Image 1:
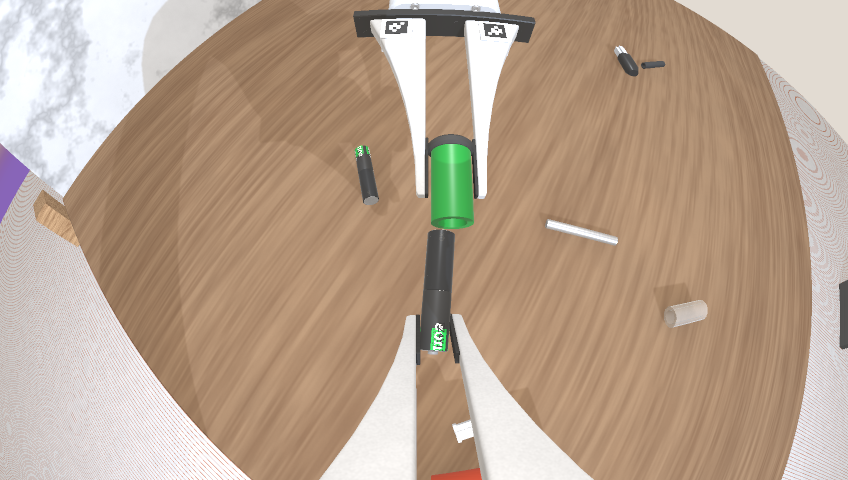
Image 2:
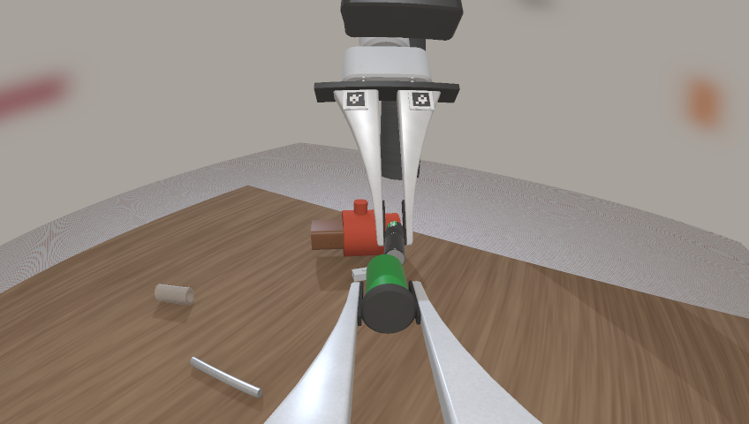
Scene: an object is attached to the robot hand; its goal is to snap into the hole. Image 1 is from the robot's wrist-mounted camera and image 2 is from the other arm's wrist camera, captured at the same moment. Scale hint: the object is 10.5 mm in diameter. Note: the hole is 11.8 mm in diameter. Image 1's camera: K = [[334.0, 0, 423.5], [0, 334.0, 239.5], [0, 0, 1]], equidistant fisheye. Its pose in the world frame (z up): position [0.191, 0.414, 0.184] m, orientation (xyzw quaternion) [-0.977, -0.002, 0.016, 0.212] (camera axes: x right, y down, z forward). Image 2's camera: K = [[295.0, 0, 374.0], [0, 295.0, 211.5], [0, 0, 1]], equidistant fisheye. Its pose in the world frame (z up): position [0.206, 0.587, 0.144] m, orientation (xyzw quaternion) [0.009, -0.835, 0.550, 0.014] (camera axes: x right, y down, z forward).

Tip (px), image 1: [441, 233]
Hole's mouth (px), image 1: [452, 223]
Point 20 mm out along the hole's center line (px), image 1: [453, 273]
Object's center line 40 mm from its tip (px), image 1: [433, 339]
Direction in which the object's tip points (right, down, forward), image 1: [0.08, -0.95, 0.29]
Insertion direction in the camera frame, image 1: [0.01, -0.97, 0.24]
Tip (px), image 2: [394, 259]
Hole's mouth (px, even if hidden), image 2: [384, 271]
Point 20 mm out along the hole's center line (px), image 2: [383, 255]
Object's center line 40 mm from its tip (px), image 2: [394, 231]
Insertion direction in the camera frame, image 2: [0.01, 0.22, -0.97]
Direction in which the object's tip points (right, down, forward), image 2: [-0.07, 0.27, -0.96]
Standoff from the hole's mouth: 5 mm
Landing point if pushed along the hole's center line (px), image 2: [395, 263]
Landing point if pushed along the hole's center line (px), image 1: [441, 220]
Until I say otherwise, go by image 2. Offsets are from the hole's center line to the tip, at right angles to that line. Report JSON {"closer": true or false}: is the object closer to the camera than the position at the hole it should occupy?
{"closer": true}
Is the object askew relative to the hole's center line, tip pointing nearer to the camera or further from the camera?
Further
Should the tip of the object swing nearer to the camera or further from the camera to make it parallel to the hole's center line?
Nearer
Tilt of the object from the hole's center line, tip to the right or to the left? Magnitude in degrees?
Left, 5°
